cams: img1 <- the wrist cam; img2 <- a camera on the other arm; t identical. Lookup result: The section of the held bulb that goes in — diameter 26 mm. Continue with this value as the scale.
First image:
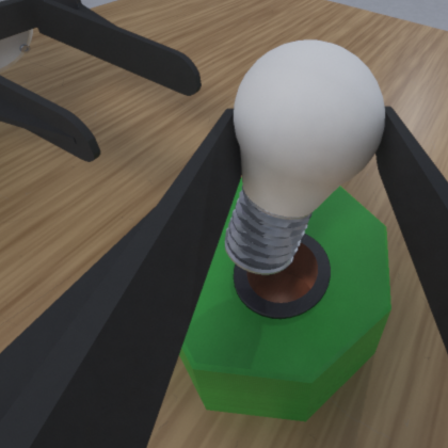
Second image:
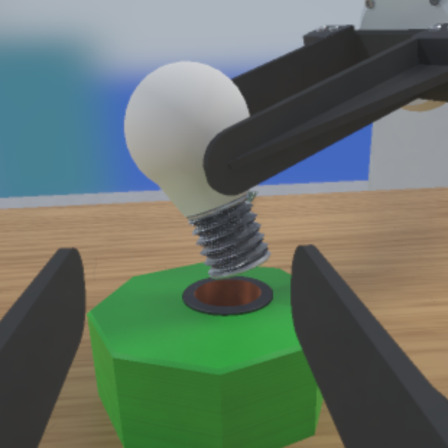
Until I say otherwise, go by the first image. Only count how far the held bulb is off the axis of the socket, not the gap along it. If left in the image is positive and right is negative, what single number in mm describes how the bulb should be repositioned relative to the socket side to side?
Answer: -9 mm
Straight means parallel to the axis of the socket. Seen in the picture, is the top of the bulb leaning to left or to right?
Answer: right
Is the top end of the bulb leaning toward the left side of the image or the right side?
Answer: Right side
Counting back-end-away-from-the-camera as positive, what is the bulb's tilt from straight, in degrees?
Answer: 11 degrees
